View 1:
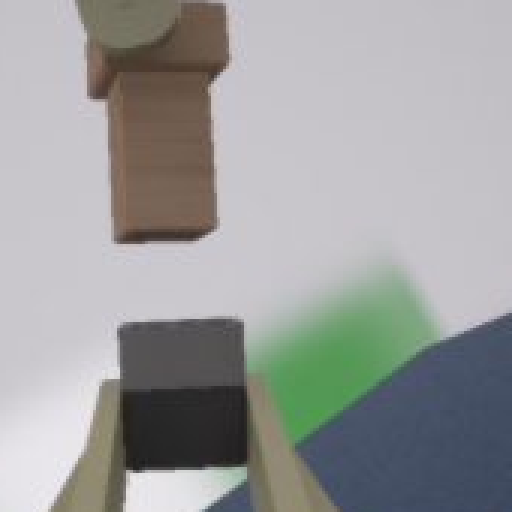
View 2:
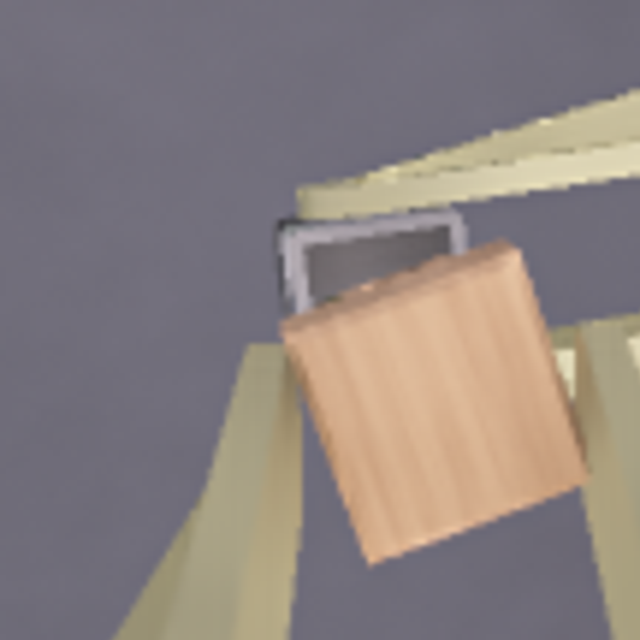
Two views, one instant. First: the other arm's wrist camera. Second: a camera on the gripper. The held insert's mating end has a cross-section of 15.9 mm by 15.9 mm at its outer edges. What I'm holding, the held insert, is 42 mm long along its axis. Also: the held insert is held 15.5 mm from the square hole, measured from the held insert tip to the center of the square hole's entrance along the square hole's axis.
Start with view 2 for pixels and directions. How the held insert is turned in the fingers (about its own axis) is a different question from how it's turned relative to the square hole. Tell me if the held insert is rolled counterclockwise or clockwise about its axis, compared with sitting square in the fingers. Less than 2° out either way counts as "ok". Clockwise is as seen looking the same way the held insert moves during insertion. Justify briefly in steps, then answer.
Across its tip, its midline runs from (346, 365) to (468, 320)
Square in the fingers, that would run from (342, 347) to (471, 338)
So it's rolled about 17° counterclockwise
Answer: counterclockwise
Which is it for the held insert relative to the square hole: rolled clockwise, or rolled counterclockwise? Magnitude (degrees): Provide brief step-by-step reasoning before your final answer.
Across its tip, its midline runs from (346, 365) to (468, 320)
Matched to the square hole, that would run from (342, 351) to (471, 334)
So it's rolled about 13° counterclockwise
Answer: counterclockwise, 13°
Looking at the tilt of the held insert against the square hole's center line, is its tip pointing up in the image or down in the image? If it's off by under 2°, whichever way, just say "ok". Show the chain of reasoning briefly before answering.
Tip at (407, 343)
30 mm back along its center line: (431, 388)
If it were straight, that would be at (457, 385)
The difference has a component of 3.0 px down in the image
At about 10.32 px/mm, that's 3.0 / 10.32 = 0.3 mm
Its back end leans asin(0.3 / 30) = 1° that way, so its tip points up in the image
Answer: ok
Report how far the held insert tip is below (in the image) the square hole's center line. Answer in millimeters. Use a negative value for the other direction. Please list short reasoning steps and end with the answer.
Tip at (407, 343), square hole at (386, 308)
Gap along the axis ≈ 15.5 mm
Pushed straight in, it lands at (386, 326)
Its miss has a component of 17.3 px down in the image
Scale that way ≈ 8.2 px/mm
Offset = 17.3 / 8.2 = 2.1 mm
Answer: 2.1
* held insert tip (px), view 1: (163, 237)
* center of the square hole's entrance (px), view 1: (180, 322)
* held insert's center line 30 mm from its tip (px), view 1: (155, 78)
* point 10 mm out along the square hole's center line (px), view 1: (177, 267)
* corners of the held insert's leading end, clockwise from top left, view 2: (323, 305), (446, 259), (489, 380), (368, 425)
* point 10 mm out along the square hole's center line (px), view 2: (399, 318)
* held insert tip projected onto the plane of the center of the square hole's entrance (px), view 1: (168, 323)
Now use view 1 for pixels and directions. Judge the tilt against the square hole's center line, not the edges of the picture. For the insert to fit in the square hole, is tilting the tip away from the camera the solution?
Yes
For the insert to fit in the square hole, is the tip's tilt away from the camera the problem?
No
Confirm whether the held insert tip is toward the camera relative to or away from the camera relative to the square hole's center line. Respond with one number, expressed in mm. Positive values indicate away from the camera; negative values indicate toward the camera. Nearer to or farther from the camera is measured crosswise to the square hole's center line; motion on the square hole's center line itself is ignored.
0.2
